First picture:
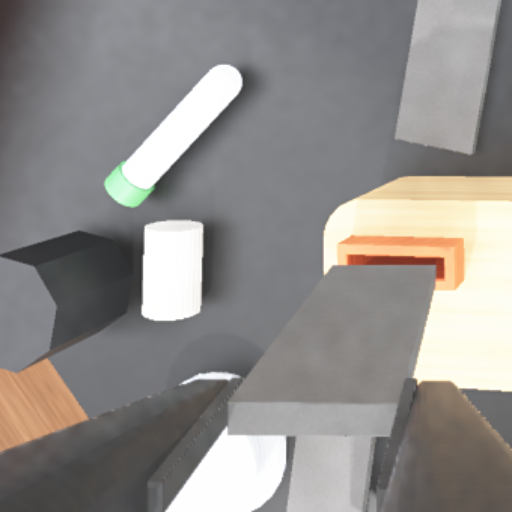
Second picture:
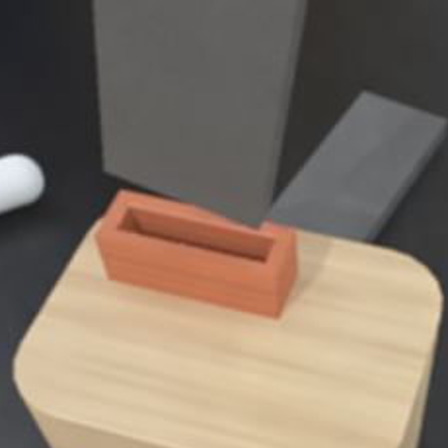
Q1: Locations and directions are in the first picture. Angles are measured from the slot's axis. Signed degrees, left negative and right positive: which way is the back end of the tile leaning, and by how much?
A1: +11°
